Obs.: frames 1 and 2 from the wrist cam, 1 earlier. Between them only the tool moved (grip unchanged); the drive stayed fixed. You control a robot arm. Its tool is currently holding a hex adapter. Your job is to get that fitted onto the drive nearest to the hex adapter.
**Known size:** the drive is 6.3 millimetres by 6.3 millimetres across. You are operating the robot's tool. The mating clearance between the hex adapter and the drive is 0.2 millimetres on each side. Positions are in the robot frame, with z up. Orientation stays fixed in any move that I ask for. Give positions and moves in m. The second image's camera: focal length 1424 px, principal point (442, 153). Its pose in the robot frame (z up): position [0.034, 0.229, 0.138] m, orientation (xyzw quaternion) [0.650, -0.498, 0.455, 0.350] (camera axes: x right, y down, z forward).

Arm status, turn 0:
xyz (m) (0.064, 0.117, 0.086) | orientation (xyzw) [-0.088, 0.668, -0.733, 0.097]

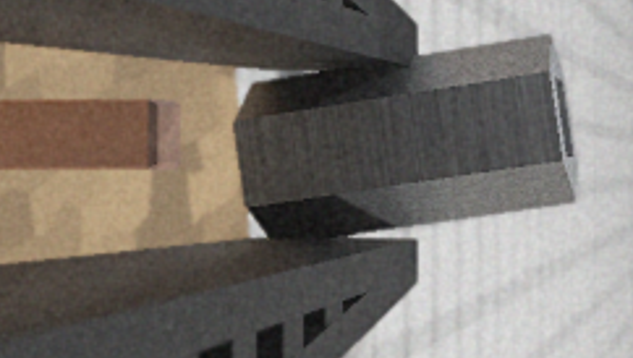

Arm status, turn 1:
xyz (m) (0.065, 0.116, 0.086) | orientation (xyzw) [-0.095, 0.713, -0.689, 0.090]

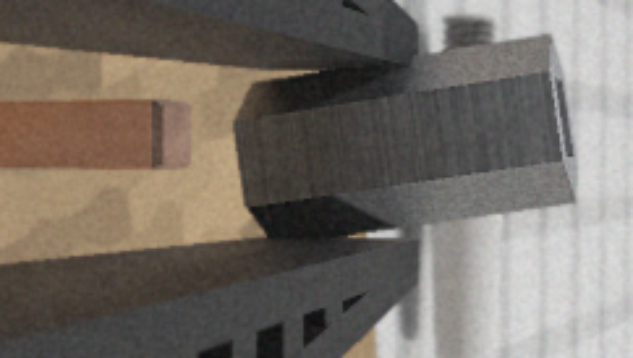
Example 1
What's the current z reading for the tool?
0.086
